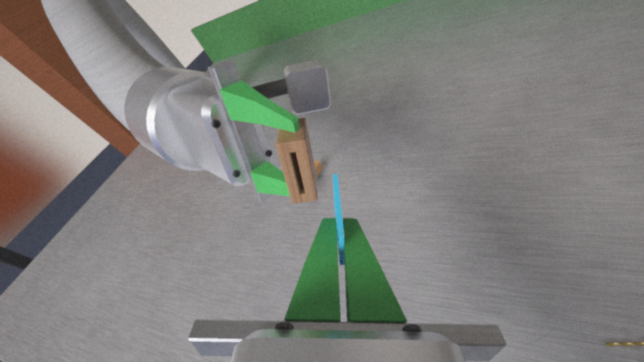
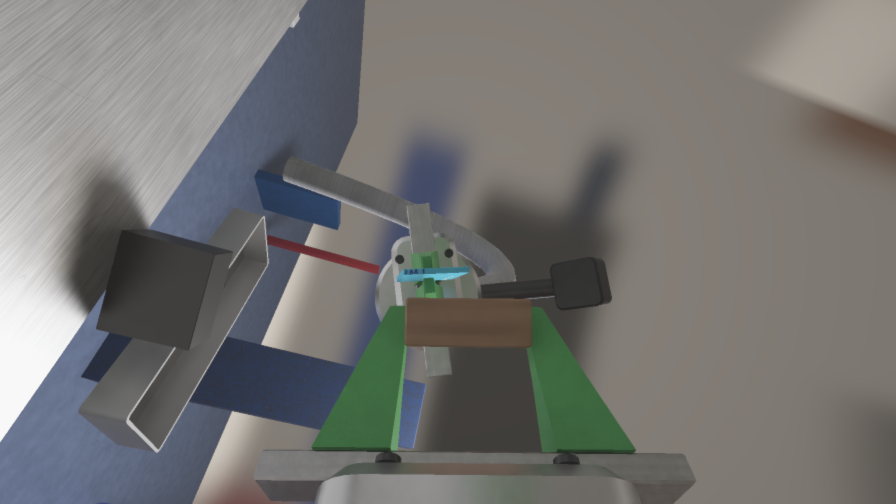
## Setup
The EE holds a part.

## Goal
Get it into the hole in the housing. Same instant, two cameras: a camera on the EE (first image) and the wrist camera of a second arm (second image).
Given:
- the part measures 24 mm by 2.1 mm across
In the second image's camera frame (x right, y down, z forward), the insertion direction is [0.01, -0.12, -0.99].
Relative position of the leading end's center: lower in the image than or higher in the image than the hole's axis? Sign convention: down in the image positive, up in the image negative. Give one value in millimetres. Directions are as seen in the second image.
-17
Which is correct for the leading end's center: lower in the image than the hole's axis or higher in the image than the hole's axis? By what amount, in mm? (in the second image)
17 mm higher
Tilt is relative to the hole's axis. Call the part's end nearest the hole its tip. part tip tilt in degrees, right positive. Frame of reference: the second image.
12
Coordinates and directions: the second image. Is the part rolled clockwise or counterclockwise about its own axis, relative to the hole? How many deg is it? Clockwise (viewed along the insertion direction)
4° clockwise
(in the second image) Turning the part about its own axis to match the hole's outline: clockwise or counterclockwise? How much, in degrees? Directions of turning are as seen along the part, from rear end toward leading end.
4° counterclockwise
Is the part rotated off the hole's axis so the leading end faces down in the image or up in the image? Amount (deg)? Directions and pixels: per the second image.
2° up
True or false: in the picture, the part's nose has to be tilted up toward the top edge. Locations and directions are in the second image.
False
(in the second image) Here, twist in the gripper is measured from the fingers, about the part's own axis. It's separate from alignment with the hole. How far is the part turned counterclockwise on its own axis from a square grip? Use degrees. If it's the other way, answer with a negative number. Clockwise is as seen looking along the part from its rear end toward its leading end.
4
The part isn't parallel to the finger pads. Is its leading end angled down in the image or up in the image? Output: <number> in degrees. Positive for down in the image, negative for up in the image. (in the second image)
3
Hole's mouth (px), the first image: (298, 174)
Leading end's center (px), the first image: (335, 191)
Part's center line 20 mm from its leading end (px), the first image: (339, 226)
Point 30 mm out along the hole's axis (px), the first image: (296, 219)
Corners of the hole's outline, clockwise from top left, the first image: (290, 153), (295, 152), (305, 194), (300, 194)
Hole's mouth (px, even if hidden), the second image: (464, 318)
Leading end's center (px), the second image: (437, 270)
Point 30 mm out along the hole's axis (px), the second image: (460, 314)
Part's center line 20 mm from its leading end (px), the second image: (428, 275)
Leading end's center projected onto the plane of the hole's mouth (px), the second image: (436, 269)
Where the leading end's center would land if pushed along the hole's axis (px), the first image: (334, 185)
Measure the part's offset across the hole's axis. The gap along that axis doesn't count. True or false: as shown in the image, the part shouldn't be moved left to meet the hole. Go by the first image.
False
